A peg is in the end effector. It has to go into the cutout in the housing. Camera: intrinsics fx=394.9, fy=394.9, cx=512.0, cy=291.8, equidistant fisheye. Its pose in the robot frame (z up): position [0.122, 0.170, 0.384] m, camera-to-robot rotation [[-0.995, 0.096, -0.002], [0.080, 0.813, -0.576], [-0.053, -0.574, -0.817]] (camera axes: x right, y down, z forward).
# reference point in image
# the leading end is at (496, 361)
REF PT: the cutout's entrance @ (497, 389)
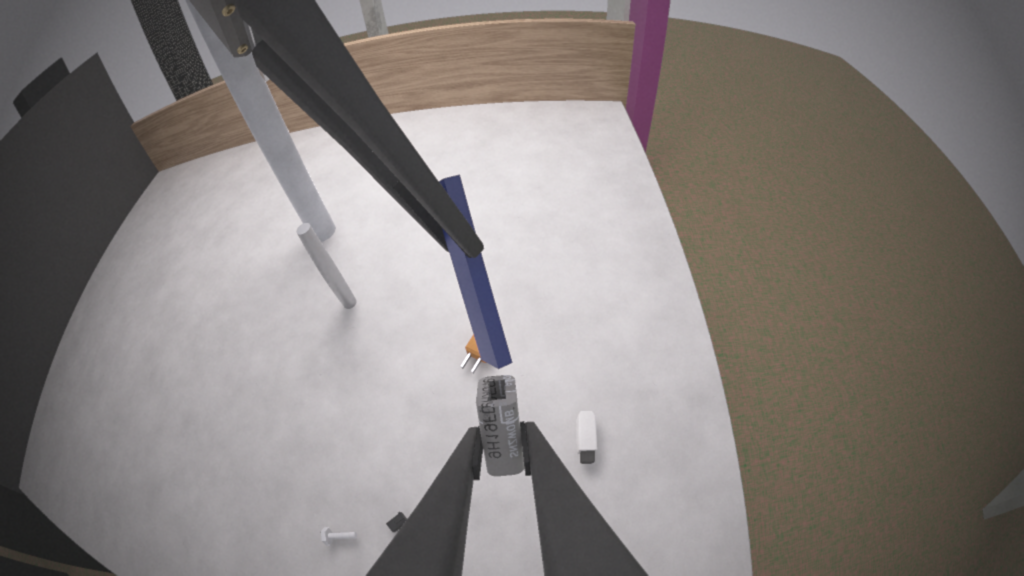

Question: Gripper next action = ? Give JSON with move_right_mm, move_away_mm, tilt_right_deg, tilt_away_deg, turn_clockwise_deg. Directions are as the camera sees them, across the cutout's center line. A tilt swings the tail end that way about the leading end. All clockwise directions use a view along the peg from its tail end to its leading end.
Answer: {"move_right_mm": -1.2, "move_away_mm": -7.6, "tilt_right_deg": 9, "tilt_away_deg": -1, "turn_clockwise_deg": 26}
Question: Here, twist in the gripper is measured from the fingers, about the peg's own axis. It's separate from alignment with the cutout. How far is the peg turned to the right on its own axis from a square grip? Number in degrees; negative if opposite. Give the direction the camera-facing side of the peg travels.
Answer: 1
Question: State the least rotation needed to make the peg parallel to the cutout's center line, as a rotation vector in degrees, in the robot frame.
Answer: [0, -7, -6]
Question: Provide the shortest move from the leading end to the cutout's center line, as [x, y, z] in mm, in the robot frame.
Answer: [0.7, 5.7, 5.2]
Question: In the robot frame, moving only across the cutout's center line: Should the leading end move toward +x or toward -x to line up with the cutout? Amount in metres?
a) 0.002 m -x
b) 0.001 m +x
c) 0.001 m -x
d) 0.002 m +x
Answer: b
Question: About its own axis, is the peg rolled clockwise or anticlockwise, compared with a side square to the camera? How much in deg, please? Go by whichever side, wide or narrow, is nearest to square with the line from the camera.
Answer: 20 degrees anticlockwise
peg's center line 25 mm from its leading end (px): (480, 306)
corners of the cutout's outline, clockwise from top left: (488, 381), (505, 379), (505, 398), (488, 400)
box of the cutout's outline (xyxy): [488, 379, 505, 400]
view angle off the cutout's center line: 64 degrees
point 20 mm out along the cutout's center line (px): (491, 345)
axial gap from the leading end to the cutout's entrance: 0.010 m
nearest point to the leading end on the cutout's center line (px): (494, 368)
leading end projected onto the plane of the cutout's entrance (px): (498, 381)
